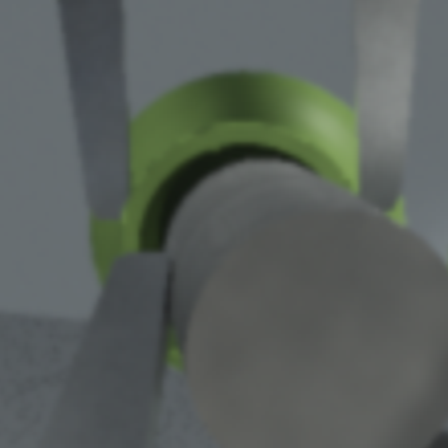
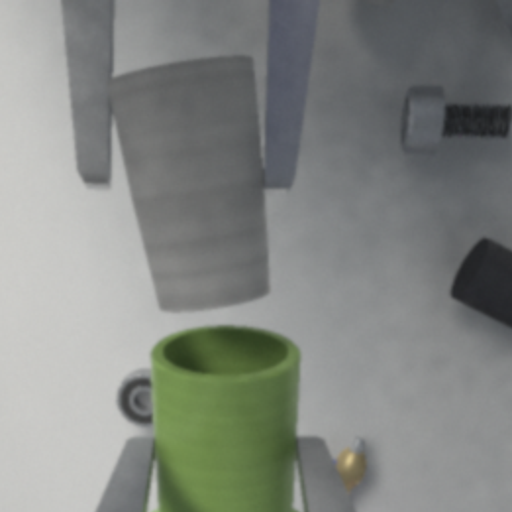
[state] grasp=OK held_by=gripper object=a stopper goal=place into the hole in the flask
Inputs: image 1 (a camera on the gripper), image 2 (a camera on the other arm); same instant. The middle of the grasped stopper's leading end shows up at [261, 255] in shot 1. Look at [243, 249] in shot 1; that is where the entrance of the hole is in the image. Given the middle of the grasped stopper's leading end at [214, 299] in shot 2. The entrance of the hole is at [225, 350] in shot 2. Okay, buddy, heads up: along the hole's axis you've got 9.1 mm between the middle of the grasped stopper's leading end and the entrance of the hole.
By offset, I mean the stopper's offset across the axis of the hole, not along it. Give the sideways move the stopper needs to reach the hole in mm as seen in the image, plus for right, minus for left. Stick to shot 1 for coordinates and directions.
-2 mm
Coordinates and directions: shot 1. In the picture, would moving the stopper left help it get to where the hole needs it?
Yes
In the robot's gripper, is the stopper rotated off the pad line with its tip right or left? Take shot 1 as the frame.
Left
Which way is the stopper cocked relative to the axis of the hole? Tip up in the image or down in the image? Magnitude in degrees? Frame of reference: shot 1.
Up, 8.9 degrees
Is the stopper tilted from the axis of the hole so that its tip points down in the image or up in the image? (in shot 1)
Up
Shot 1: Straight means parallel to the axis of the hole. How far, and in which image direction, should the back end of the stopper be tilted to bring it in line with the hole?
8.8° to the left
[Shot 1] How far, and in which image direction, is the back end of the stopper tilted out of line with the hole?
8.8° to the right
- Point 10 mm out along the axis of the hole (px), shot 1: [242, 255]
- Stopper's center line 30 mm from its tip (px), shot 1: [317, 334]
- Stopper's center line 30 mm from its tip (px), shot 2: [185, 110]
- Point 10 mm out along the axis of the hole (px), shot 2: [225, 295]
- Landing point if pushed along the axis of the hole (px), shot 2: [215, 350]
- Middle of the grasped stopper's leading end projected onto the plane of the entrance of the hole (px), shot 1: [261, 250]
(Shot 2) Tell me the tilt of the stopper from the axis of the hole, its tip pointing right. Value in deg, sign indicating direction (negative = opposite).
8.5
